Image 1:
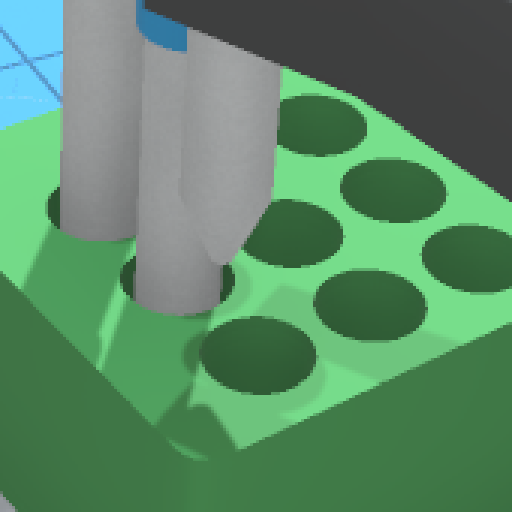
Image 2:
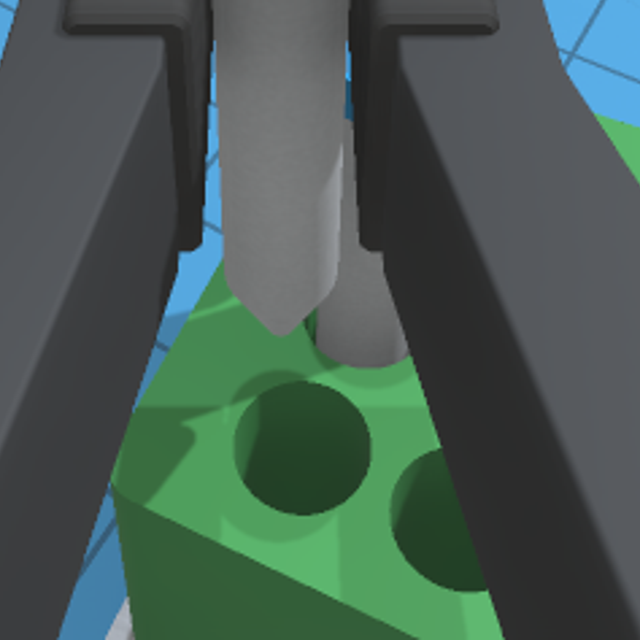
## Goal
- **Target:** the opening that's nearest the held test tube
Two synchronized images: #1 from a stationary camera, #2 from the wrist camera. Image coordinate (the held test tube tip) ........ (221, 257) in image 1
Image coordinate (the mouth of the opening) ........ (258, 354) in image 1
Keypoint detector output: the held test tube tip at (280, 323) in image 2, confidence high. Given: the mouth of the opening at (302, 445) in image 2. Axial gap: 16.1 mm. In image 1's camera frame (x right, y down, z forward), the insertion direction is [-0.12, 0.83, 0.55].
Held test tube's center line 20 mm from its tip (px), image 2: (280, 209)
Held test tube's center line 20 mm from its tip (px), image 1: (229, 133)
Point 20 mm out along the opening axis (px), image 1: (267, 237)
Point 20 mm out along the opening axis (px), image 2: (304, 346)
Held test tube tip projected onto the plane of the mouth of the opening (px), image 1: (215, 351)
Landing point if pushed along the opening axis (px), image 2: (280, 403)
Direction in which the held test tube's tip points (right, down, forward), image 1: [-0.12, 0.83, 0.55]

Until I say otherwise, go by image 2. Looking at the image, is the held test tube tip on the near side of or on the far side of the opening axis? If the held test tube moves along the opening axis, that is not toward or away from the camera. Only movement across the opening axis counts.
Far side

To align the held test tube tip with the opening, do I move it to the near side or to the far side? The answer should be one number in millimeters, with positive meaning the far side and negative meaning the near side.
-5.1
